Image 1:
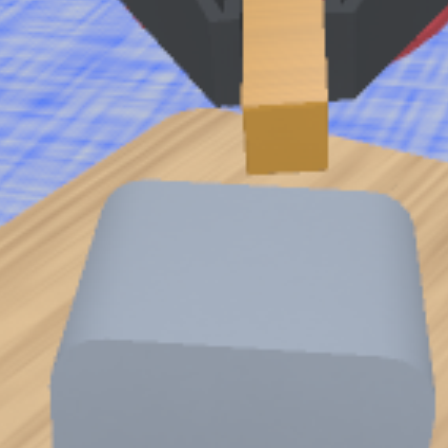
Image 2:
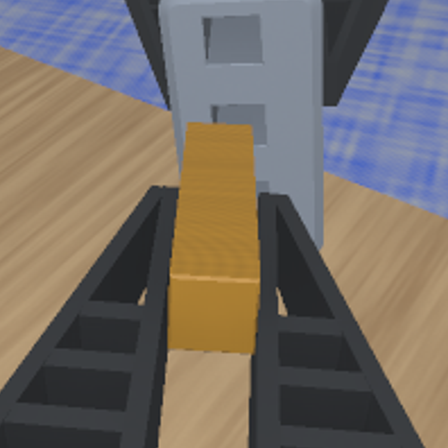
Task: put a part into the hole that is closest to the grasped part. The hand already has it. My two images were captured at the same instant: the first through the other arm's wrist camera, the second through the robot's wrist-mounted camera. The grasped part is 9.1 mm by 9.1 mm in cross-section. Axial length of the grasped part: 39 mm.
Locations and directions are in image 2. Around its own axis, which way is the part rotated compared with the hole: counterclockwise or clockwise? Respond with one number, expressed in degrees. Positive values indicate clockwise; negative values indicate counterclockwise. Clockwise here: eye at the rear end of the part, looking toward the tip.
6.3

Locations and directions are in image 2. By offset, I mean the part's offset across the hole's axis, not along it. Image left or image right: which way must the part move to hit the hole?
Image right

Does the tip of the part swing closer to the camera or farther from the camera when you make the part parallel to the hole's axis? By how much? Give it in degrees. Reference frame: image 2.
14.5 degrees closer
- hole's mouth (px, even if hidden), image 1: [268, 275]
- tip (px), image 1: [286, 141]
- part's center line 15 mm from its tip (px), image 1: [284, 59]
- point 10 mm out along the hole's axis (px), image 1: [272, 224]
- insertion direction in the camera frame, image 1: [-0.11, 0.61, -0.78]
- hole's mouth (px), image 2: [232, 41]
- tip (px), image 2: [218, 152]
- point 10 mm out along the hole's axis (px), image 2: [230, 75]
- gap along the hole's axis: 29.4 mm
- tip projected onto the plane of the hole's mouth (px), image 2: [226, 40]
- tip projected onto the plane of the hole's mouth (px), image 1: [278, 273]

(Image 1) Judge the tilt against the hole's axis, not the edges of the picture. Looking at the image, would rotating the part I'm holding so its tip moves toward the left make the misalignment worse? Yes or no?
No

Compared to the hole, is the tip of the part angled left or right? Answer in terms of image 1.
Right.

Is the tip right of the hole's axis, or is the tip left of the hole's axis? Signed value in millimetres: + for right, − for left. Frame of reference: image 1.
0.9

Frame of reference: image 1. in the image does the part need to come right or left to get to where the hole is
left
